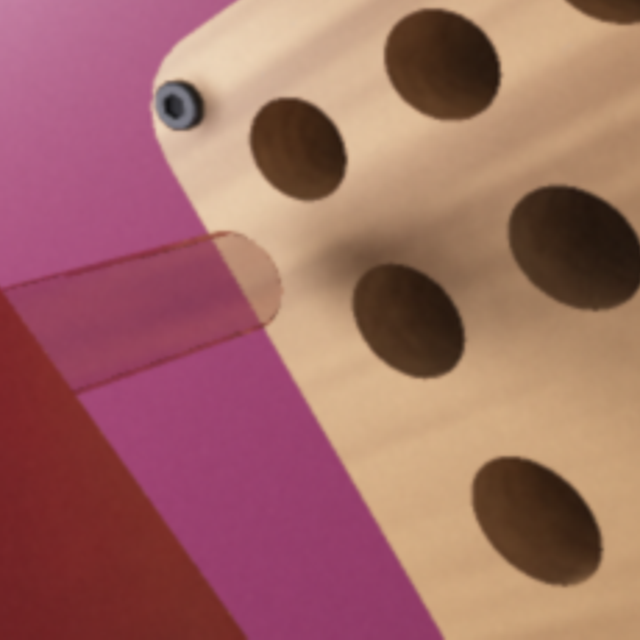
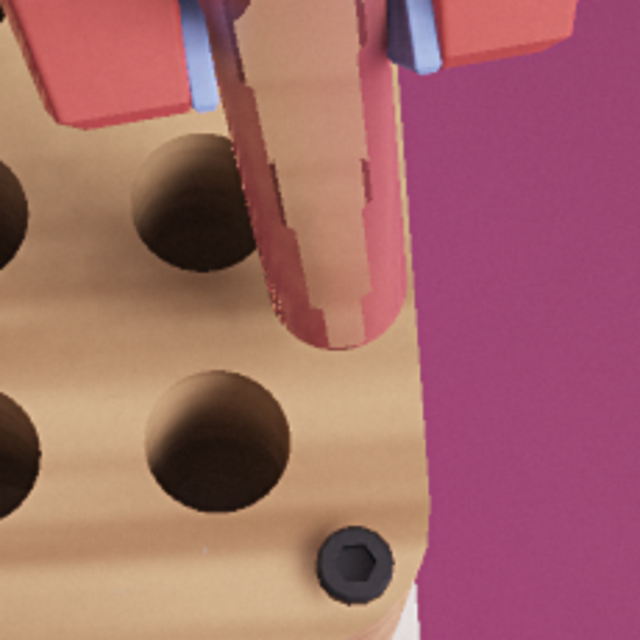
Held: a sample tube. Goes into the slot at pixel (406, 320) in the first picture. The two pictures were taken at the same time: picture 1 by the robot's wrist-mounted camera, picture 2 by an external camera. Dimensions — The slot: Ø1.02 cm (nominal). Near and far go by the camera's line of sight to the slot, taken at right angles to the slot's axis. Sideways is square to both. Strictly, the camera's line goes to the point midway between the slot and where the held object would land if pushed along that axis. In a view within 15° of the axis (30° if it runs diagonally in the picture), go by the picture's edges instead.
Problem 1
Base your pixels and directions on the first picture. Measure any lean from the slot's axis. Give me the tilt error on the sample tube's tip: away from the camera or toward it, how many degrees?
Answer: Away from the camera, 4.9°

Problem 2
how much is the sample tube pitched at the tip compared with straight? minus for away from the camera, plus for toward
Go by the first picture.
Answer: -4.9°

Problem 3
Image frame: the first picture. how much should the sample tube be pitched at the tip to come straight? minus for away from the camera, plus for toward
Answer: +4.9°

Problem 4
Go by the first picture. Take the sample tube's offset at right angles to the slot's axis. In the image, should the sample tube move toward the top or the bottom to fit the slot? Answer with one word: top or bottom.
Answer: bottom

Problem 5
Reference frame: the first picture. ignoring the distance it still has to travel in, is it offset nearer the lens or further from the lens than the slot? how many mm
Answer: further from the lens, 9.2 mm

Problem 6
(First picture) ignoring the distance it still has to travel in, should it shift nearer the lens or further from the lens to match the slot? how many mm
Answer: nearer the lens, 9.2 mm

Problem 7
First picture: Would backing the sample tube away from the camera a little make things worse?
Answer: Yes
